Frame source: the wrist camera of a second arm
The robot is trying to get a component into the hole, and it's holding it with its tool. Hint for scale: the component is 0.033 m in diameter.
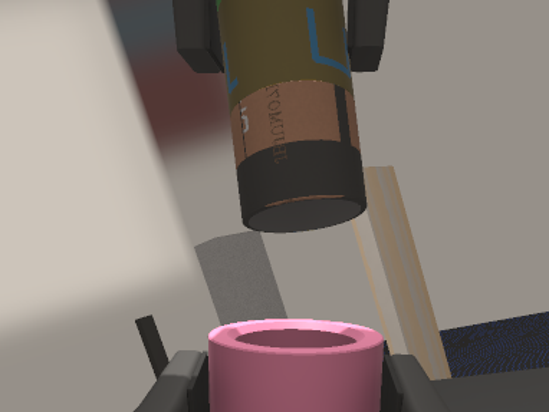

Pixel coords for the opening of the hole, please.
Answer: [295, 333]
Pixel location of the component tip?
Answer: [304, 217]
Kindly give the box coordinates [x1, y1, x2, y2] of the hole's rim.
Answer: [234, 322, 357, 346]
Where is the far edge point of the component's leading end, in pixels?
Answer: [305, 232]
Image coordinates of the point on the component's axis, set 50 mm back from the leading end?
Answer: [282, 30]
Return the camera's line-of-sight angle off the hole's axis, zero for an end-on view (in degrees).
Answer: 79 deg
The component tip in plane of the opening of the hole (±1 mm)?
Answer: No
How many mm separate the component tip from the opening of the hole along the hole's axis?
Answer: 30.9 mm
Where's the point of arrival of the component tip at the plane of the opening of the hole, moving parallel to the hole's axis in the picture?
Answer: [302, 332]
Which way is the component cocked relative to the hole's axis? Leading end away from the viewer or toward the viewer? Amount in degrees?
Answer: Toward, 13 deg
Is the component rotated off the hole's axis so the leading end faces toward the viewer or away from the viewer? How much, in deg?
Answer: Toward, 13 deg
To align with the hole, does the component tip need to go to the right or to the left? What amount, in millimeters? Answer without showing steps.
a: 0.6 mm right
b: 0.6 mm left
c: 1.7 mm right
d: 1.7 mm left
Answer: d
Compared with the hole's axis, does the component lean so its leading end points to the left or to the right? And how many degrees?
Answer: Right, 8 deg
